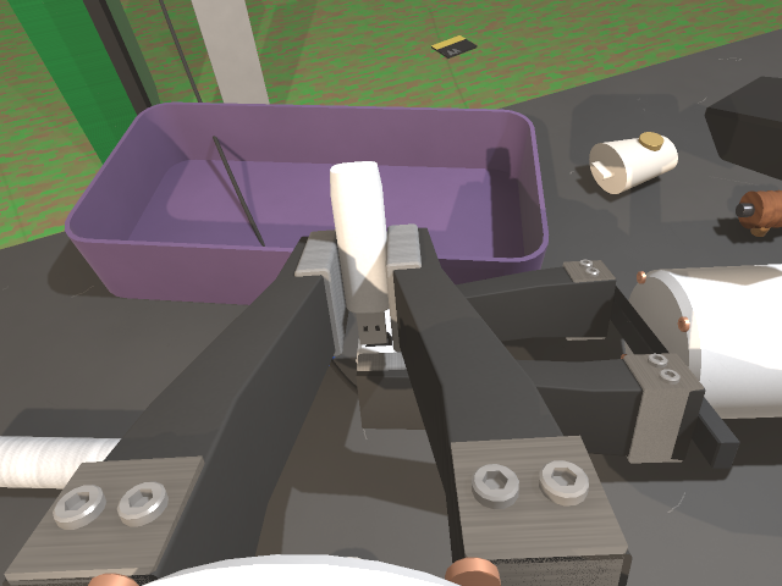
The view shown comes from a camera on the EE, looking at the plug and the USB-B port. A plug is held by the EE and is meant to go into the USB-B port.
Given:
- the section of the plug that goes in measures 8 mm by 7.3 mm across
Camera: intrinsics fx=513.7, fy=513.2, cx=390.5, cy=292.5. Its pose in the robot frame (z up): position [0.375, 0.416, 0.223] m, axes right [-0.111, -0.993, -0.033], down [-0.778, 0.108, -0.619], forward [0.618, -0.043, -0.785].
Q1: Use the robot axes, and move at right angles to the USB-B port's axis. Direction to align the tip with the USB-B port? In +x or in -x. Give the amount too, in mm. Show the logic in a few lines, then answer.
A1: Move right ≈ 1.7 mm, along [0.00, -1.00, 0.01]
Move away from the camera ≈ 24.2 mm, along [0.92, 0.00, -0.39]
x: 1.7 × 0.0 + 24.2 × 0.92 = 22.3 mm
Final answer: +x, 22.3 mm

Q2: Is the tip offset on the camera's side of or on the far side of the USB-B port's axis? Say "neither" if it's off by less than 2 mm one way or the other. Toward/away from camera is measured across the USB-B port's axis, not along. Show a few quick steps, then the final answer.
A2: Tip at (373, 337), USB-B port at (379, 339)
Gap along the axis ≈ 16.9 mm
Pushed straight in, it lands at (379, 381)
Its miss has a component of 41.5 px towards the camera
Scale that way ≈ 1.71 px/mm
Offset = 41.5 / 1.71 = 24.3 mm
Final answer: camera's side

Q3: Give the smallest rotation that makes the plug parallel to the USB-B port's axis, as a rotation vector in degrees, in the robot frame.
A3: [0, 0, 0]

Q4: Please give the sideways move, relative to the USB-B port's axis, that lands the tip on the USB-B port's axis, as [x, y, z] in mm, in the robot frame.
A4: [22.3, -1.7, -9.5]

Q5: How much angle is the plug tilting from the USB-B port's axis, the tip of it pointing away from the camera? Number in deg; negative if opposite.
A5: 0

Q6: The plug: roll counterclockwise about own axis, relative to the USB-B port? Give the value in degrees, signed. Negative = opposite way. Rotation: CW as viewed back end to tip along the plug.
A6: 0
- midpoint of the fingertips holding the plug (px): (367, 268)
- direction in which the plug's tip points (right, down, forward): [0.08, 0.87, 0.48]
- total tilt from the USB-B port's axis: 0°
